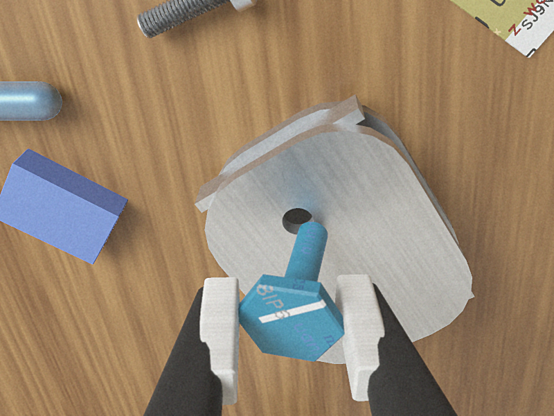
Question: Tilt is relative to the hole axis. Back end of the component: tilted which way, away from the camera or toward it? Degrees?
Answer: Away from the camera, 5°
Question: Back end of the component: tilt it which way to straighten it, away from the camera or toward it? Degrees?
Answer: Toward the camera, 5°
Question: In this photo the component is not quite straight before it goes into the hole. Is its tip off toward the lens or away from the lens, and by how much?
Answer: Toward the lens, 5°
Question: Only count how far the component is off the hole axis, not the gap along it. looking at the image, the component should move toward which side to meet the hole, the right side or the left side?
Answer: the left side
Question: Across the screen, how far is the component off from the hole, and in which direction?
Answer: 4 mm to the right
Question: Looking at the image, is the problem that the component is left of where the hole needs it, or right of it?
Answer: It's right of it.
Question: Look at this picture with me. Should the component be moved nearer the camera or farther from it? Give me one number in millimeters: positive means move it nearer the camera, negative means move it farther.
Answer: +2 mm
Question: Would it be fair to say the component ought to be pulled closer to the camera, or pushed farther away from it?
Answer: pulled
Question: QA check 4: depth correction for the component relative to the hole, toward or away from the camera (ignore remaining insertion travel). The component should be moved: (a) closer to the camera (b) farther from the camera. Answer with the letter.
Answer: a
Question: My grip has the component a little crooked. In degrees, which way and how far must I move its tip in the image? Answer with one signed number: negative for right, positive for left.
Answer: 10°
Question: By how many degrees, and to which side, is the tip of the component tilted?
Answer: 10° to the right
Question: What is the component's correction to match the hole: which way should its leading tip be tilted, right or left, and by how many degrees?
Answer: Left, 10 degrees
